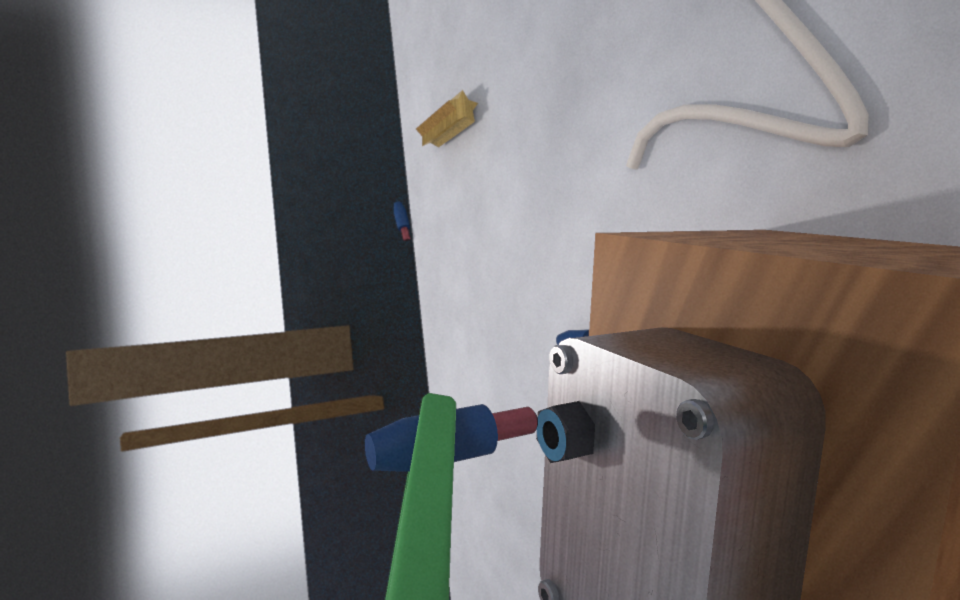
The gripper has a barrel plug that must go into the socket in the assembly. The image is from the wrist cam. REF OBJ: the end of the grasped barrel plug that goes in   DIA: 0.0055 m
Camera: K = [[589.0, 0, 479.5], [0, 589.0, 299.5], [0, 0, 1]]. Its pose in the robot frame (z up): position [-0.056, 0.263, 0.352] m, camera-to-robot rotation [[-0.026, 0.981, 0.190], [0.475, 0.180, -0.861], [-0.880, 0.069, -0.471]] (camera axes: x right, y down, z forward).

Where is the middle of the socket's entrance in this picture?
(550, 435)

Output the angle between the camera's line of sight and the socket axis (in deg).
57.1°

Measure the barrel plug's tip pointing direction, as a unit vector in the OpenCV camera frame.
[0.88, -0.08, 0.47]

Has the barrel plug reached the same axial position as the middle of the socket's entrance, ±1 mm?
No

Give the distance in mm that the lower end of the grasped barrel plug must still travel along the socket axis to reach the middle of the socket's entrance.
6.0 mm

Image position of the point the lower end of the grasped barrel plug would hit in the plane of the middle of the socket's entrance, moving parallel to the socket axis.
(556, 414)

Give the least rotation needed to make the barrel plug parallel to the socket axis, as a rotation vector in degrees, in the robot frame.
[0, 0, 0]

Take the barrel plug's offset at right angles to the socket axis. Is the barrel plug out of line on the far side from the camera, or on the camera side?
On the camera side, 4.0 mm.

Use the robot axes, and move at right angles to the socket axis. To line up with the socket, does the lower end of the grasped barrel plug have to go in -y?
Yes

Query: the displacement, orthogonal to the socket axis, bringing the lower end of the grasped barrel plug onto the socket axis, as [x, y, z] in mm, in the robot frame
[5.3, -1.8, 0.0]
